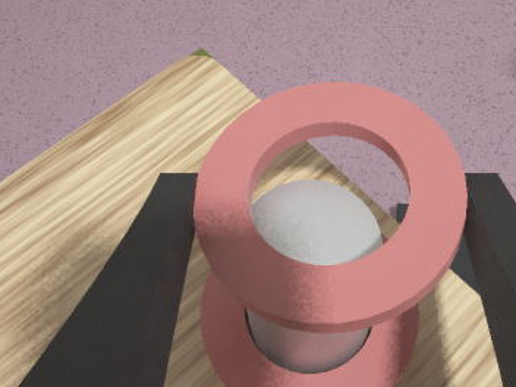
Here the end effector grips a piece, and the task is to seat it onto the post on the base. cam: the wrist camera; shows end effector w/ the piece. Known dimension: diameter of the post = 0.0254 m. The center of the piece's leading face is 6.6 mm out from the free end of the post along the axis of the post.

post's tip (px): (309, 244)
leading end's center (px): (330, 201)
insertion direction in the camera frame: [0.00, 0.60, 0.80]
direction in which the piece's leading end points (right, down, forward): [0.09, 0.63, 0.77]
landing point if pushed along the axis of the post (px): (329, 218)
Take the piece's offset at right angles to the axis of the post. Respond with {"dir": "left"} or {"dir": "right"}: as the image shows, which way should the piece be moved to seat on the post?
{"dir": "left"}
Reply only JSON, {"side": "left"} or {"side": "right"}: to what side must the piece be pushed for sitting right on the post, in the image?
{"side": "left"}
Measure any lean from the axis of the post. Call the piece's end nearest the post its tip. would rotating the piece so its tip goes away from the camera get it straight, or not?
yes
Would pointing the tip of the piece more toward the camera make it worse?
Yes
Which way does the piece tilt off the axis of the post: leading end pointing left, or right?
right
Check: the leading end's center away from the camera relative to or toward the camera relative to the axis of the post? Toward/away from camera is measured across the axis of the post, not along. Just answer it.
away
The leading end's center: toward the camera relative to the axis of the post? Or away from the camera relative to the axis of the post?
away
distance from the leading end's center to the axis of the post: 6.1 mm
